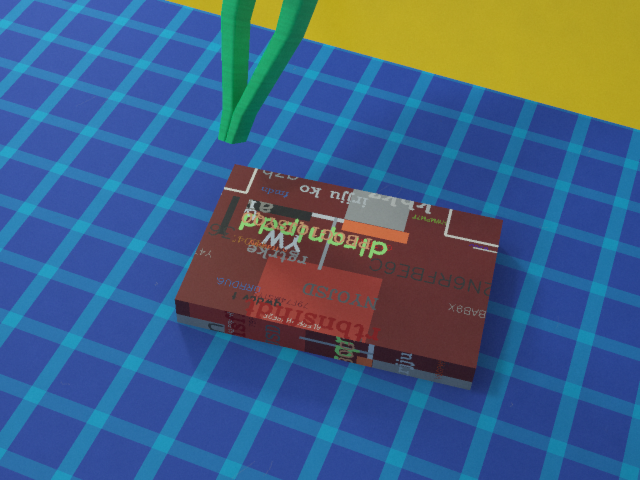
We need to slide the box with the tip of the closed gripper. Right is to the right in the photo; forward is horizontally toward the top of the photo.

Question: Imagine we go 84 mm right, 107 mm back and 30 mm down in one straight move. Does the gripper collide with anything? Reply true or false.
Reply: true
